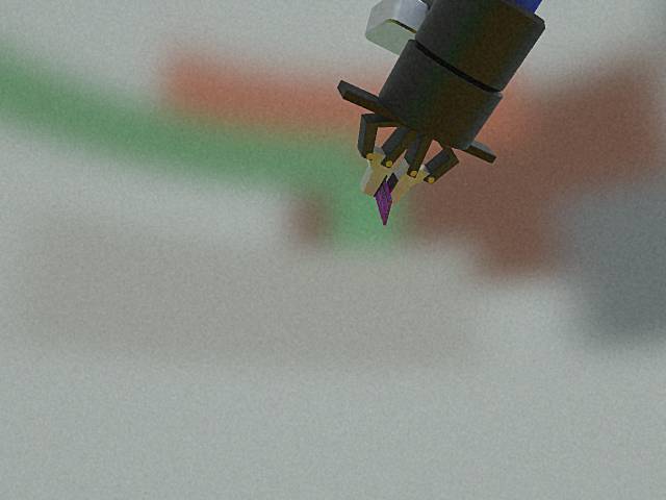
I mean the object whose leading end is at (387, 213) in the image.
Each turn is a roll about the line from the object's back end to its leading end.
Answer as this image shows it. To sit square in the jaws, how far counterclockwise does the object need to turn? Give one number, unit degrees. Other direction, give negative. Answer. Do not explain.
-23

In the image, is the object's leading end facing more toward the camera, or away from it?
Toward

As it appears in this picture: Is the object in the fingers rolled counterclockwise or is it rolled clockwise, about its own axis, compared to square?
Counterclockwise
